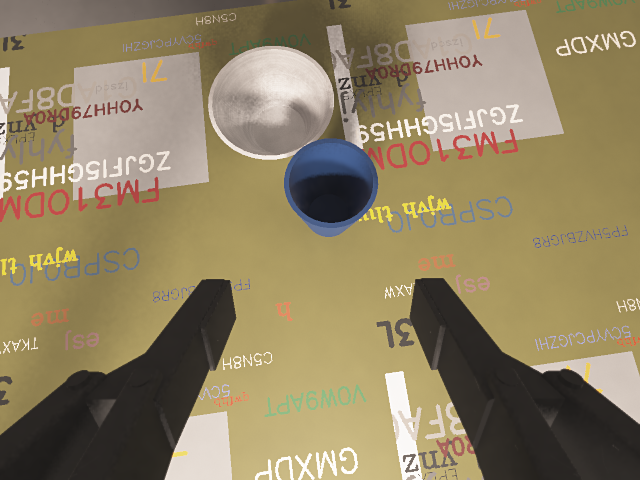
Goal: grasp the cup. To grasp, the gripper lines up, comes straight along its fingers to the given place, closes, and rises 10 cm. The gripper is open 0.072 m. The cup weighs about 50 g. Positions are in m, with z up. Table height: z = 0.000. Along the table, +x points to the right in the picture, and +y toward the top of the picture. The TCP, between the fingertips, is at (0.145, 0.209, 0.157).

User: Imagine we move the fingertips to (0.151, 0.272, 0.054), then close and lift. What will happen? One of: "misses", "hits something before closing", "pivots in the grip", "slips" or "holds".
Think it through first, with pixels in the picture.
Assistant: Open fingertips: (283, 215) and (374, 214)
Their height above the table: 0.054 m
Way in: clear.
The fingers overlap it by 0.037 m from their tips.
Width at the pads: 0.056 m
Once gripped, the pads press on it about 15° from head-on.
Weight: about 50 g
Center of mass: (329, 201)
The pads can hold that.
Answer: holds

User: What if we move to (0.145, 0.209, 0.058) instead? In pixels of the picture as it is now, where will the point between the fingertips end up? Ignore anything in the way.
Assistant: (322, 294)

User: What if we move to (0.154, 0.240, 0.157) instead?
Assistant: (343, 224)

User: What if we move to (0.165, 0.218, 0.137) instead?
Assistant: (363, 280)

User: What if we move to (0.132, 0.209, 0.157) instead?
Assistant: (288, 298)

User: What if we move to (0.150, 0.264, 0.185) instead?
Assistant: (335, 140)

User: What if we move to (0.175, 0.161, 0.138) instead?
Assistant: (390, 409)

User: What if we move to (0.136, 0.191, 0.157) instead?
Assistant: (298, 347)

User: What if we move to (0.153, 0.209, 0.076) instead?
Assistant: (333, 295)
